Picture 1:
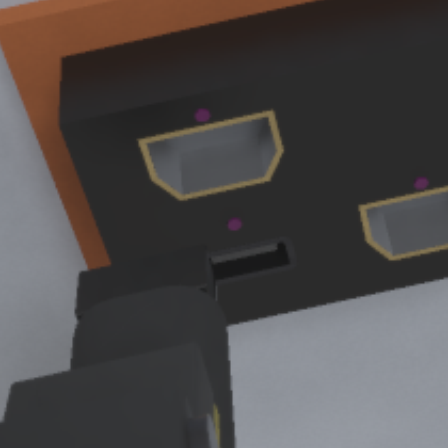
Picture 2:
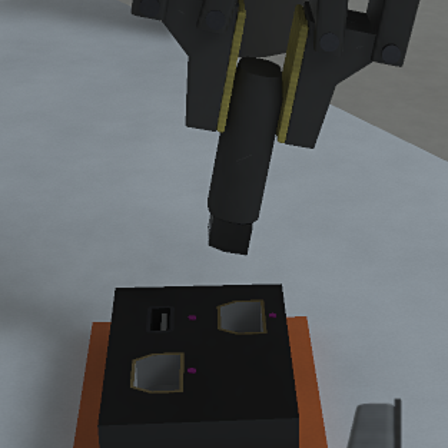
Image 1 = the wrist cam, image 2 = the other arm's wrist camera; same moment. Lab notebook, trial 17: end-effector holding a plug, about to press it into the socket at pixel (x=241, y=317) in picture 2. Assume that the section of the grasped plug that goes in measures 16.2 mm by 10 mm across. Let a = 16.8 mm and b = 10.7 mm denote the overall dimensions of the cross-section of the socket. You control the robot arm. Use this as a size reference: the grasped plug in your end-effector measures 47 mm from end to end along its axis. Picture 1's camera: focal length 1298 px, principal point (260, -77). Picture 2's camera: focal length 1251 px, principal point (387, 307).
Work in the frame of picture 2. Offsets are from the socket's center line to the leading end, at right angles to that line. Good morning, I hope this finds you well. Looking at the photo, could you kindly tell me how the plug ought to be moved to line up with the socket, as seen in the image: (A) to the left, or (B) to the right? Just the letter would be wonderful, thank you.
B

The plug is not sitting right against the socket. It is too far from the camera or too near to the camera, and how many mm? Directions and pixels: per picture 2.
Too far from the camera, by 10.2 mm.

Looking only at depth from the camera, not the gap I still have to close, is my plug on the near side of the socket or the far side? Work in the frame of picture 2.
It's on the far side.

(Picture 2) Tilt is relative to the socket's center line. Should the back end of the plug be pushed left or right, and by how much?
Left, 11°

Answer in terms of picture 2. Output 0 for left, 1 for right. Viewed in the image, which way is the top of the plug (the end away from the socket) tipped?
1

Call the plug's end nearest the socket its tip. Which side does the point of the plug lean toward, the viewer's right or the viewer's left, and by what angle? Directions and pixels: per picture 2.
The viewer's left, 11°
